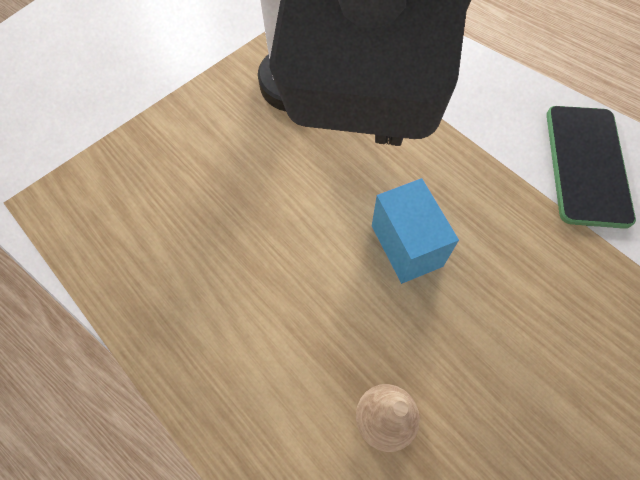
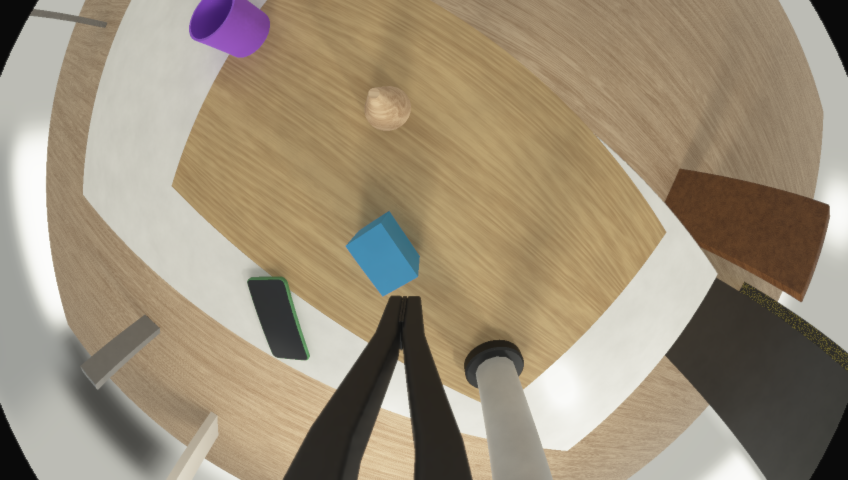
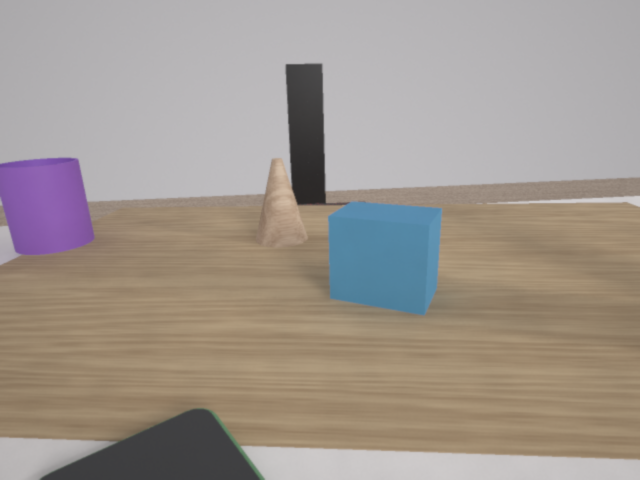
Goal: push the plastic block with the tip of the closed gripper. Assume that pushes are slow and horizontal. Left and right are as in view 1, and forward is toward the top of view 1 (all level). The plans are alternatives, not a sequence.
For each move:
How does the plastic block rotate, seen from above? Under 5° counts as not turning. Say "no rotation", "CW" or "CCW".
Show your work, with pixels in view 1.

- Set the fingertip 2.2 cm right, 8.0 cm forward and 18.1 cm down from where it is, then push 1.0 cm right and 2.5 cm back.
Center of mass: (411, 232)
Path: (386, 184) to (398, 207)
The line of the push goes through the center of mass.
That leaves almost no lever to turn it.
Answer: no rotation

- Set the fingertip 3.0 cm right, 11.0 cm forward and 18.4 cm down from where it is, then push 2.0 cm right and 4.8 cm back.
Center of mass: (411, 232)
Path: (392, 160) to (416, 203)
Looking along the push, its line passes 1.8 cm left of the center of mass.
Pushing on the left turns it clockwise.
Answer: CW
